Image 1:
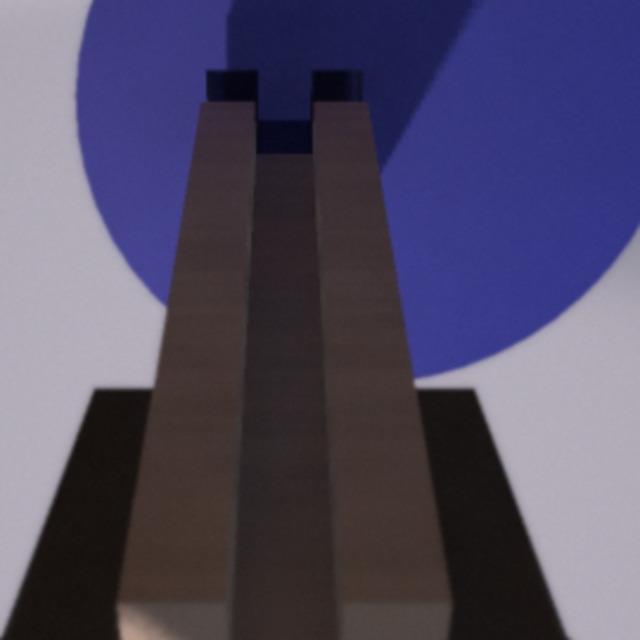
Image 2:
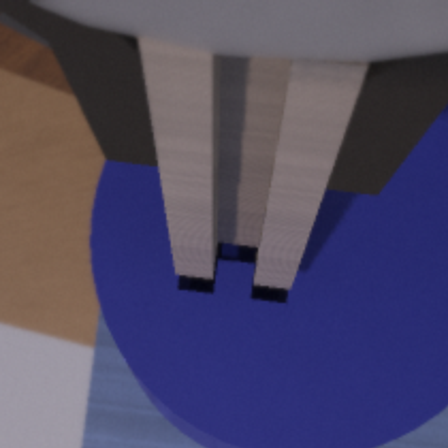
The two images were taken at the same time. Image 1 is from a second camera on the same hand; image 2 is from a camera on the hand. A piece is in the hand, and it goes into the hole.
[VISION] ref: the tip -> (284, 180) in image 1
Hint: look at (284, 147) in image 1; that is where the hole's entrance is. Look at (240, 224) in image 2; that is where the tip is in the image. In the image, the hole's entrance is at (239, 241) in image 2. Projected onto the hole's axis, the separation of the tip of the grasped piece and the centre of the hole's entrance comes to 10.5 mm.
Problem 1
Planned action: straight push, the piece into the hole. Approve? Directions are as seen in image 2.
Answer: Yes. It's lined up and straight, so push it straight in.
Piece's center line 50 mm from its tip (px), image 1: (284, 422)
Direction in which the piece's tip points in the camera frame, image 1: [0.00, -0.63, 0.78]
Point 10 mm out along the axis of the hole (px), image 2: (240, 225)
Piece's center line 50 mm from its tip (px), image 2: (252, 95)
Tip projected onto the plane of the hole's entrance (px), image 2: (238, 241)
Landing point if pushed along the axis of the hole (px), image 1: (284, 146)
